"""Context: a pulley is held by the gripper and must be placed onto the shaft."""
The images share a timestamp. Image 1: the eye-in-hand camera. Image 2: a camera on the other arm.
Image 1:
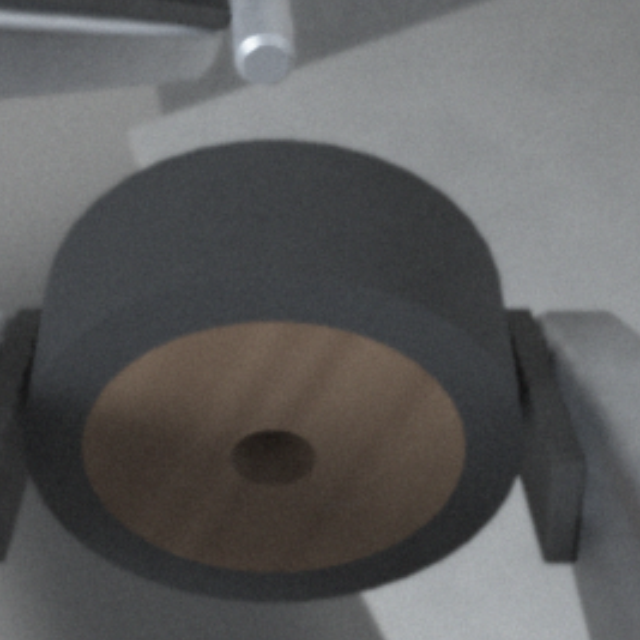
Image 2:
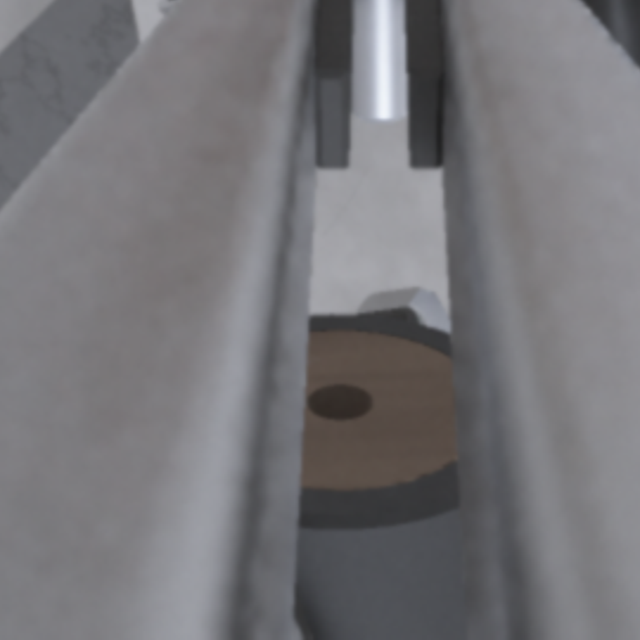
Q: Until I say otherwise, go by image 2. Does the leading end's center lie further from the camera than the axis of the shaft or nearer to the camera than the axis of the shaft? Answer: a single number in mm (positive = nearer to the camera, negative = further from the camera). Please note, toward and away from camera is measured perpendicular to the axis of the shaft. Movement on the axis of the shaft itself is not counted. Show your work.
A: Image 2: leading end at (340, 402), shaft at (380, 113)
Image 1: leading end at (273, 314), shaft at (266, 64)
Let g be the gap along the axis, d the offset away from image 2's camera, and s the offset to the right in image 2
s ≈ -3.8 mm
In image 2 it looks 25.4 mm out along the axis: 0.92 g - 0.39 d - 0.01 s = 25.4
In image 1 it looks -1.3 mm across the axis (right is positive): 0.91 d + 0.41 s = -1.3
Solving: g = 27.7 mm, d = 0.3 mm
Final answer: -0.3
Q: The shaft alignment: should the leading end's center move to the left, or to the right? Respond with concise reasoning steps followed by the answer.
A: Leading end at (340, 402), shaft at (380, 113)
Gap along the axis ≈ 27.8 mm
Pushed straight on, it lands at (334, 112)
Its miss has a component of 46.1 px to the left
Scale that way ≈ 12.14 px/mm
Offset = 46.1 / 12.14 = 3.8 mm
Final answer: right
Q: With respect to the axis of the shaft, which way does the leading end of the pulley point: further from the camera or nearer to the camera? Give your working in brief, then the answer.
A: Leading end at (340, 402)
10 mm back along its center line: (339, 500)
If it were straight, that would be at (342, 496)
The difference has a component of 3.6 px nearer to the camera
At about 7.08 px/mm, that's 3.6 / 7.08 = 0.5 mm
Its tail end leans asin(0.5 / 10) = 3° that way, so its leading end points further from the camera
Final answer: further
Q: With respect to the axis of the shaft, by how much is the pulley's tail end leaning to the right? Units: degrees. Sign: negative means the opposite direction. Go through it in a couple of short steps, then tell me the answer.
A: Leading end at (340, 402)
10 mm back along its center line: (339, 500)
If it were straight, that would be at (342, 496)
The difference has a component of 2.9 px to the left
At about 11.05 px/mm, that's 2.9 / 11.05 = 0.3 mm
Its tail end leans asin(0.3 / 10) = 2° that way, so its leading end points to the right
Final answer: -2
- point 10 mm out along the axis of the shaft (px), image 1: (272, 133)
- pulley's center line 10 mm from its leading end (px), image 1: (273, 412)
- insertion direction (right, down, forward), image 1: [-0.05, -0.71, 0.70]
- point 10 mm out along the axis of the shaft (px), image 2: (381, 222)
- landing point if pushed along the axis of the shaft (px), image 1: (255, 99)
